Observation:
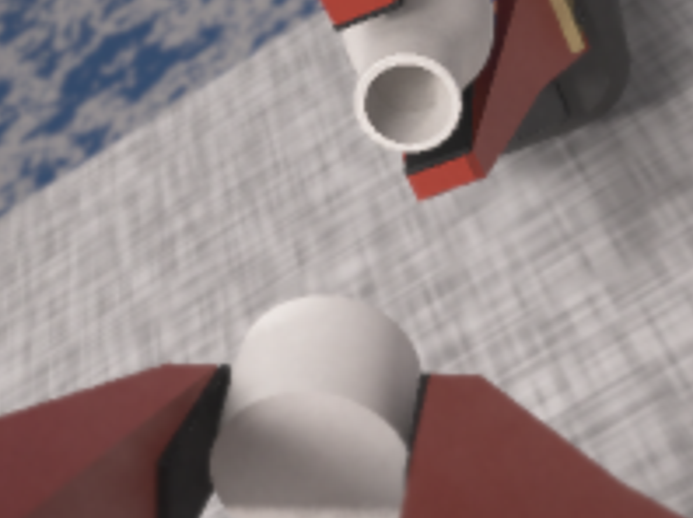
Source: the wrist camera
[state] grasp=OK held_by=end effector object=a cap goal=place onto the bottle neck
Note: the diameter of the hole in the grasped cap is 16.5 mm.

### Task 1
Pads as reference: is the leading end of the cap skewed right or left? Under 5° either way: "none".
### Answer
none
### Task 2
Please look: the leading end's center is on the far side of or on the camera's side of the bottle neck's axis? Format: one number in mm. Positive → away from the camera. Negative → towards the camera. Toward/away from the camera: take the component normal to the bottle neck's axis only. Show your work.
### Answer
Leading end at (329, 372), bottle neck at (407, 104)
Gap along the axis ≈ 62.2 mm
Pushed straight on, it lands at (373, 128)
Its miss has a component of 28.7 px away from the camera
Scale that way ≈ 6.18 px/mm
Offset = 28.7 / 6.18 = 4.6 mm
Final answer: 4.6
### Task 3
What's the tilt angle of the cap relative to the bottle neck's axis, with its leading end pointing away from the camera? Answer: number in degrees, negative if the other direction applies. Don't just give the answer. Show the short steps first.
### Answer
If it were straight, the cap would be seen about 36° from end-on
It's seen about 36° from end-on
Its back end leans 36 - 36 = 0°
Final answer: 0
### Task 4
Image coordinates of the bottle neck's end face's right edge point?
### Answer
(460, 113)
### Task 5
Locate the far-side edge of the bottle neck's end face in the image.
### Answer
(400, 152)
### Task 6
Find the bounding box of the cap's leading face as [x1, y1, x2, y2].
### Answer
[238, 293, 421, 445]
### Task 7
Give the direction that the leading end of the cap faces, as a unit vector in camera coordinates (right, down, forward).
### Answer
[0.05, -0.49, 0.87]
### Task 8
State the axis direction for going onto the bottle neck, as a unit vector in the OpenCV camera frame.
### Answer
[0.05, -0.49, 0.87]
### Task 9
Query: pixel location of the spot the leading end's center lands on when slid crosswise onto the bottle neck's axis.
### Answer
(375, 343)
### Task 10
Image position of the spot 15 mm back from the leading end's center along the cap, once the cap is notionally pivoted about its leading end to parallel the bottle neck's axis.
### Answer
(314, 457)
